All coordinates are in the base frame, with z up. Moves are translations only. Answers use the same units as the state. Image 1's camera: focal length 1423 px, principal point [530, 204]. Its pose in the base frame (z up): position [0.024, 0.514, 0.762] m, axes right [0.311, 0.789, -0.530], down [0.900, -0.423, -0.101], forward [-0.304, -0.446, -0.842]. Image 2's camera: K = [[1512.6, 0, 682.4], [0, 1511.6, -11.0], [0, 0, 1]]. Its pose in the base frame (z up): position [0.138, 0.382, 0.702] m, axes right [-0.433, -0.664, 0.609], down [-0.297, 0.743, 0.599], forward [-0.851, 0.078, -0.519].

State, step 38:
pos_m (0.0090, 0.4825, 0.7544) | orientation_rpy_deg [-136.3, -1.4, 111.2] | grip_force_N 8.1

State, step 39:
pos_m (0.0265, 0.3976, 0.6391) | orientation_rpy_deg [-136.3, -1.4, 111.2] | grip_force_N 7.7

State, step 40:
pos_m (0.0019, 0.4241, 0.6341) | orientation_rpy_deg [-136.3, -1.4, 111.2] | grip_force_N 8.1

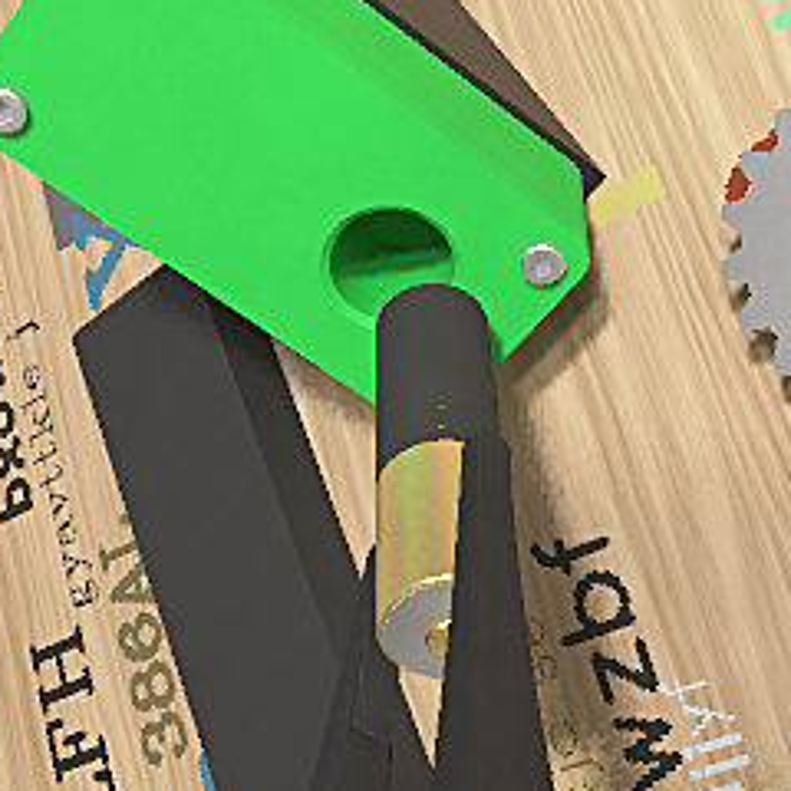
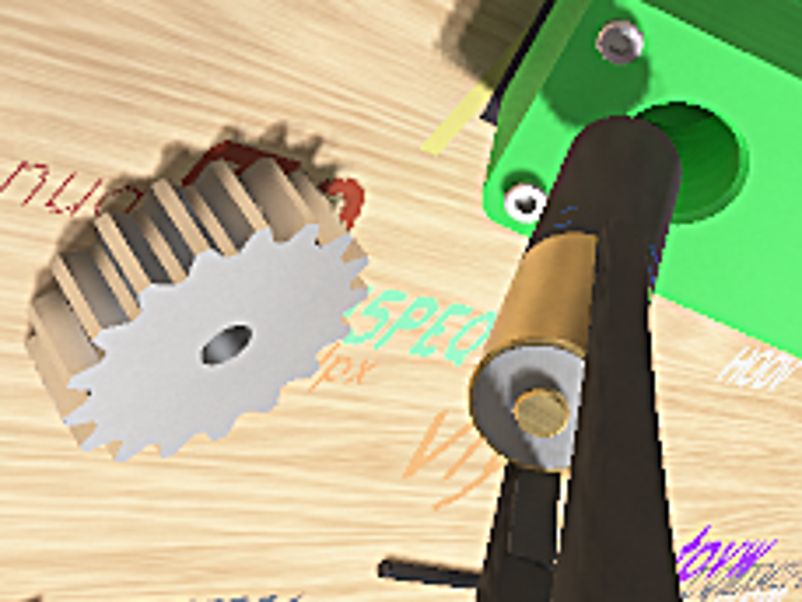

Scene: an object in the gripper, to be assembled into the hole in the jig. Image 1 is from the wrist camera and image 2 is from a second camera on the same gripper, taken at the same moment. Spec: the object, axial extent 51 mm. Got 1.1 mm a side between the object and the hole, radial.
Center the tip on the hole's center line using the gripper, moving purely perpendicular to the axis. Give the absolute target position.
(-0.0030, 0.4223, 0.6391)
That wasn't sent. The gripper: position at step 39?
(0.0265, 0.3976, 0.6391)
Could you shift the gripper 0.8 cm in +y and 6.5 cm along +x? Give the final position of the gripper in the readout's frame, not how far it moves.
(0.0669, 0.4321, 0.6341)
